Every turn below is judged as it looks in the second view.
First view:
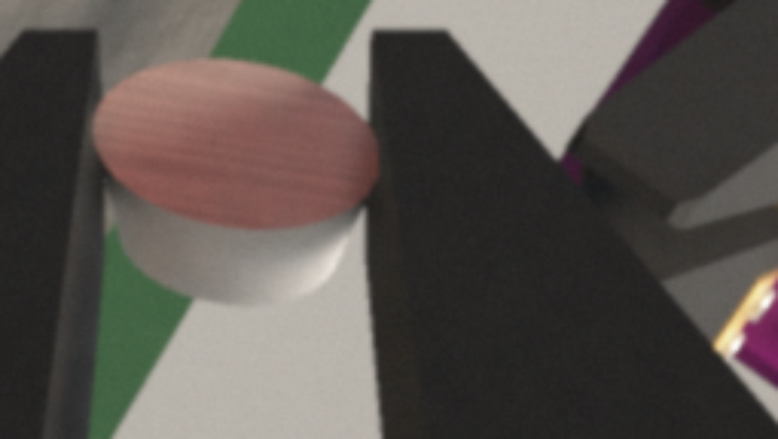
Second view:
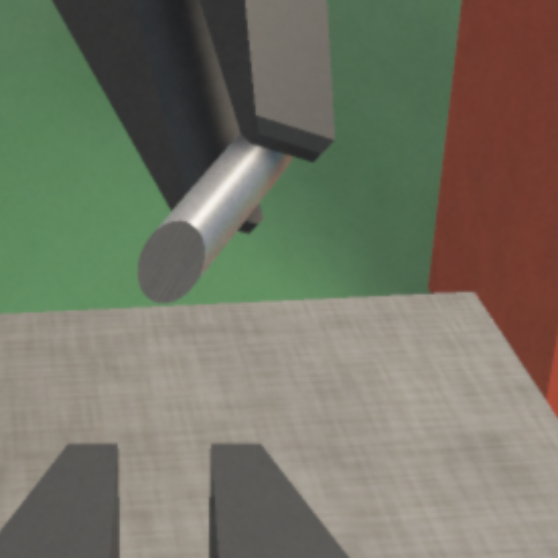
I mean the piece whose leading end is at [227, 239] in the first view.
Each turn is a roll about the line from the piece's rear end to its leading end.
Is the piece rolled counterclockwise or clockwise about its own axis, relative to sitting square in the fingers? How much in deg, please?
9 deg counterclockwise
